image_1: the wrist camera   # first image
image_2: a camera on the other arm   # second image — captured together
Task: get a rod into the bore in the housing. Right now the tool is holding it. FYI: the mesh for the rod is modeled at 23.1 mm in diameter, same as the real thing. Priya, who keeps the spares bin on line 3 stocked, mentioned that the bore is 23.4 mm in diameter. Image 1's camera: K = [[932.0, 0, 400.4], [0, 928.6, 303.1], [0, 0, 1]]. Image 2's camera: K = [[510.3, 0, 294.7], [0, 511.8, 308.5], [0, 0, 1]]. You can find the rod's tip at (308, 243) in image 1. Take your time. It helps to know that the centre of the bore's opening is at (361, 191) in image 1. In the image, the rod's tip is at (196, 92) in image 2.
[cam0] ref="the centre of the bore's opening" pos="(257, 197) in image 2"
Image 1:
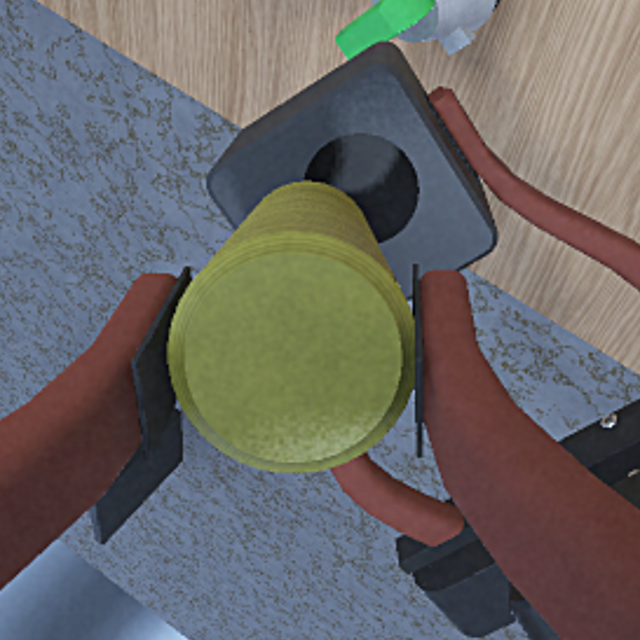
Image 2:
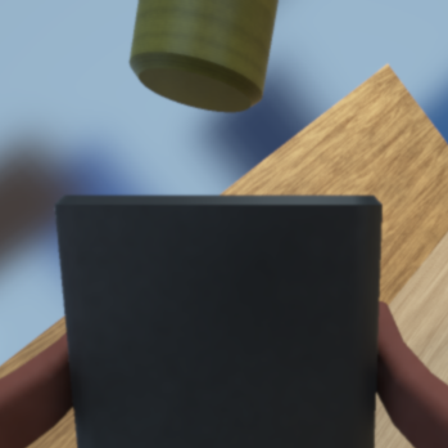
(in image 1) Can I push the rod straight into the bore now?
No. Swing the rod's back end 12° away from the camera, pivoting on its leading end. Shift the rod 8 mm right and 7 mm towards the camera. Then slide it straight in.
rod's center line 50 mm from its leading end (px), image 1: (302, 287)
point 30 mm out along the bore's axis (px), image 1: (354, 237)
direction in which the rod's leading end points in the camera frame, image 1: [-0.08, -0.18, 0.98]
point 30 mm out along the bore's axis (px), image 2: (255, 15)
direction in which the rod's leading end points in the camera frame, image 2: [-0.17, 0.98, 0.07]
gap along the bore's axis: 18 mm
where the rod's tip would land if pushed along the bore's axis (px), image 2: (199, 197)
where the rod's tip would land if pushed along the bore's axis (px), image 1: (315, 215)
